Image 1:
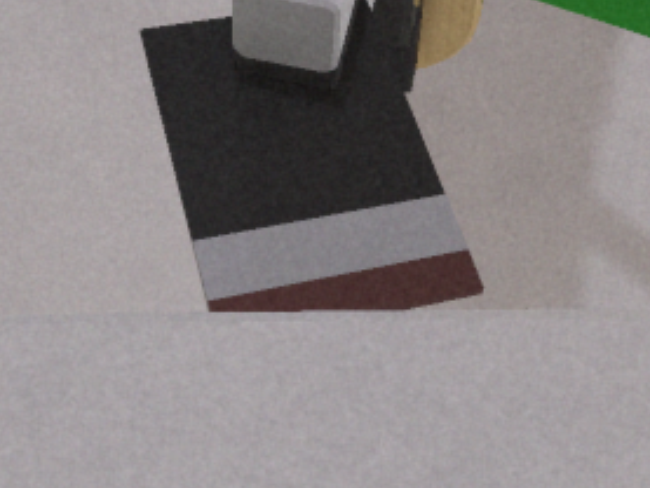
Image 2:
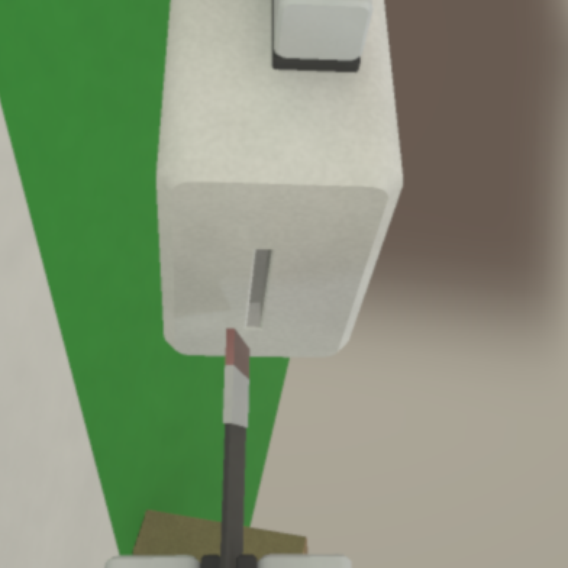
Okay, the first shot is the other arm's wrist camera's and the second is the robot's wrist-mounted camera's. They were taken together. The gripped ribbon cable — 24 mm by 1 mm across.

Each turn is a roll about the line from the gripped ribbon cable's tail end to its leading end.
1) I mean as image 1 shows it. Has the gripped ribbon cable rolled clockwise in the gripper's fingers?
yes
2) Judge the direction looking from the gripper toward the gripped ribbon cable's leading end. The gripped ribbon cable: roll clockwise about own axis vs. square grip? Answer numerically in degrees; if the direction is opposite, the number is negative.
-5
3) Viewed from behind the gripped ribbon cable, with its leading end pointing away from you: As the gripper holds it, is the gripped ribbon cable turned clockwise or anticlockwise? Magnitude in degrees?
anticlockwise, 5°
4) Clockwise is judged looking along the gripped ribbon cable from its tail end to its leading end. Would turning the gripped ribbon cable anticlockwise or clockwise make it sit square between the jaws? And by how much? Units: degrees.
clockwise, 5°
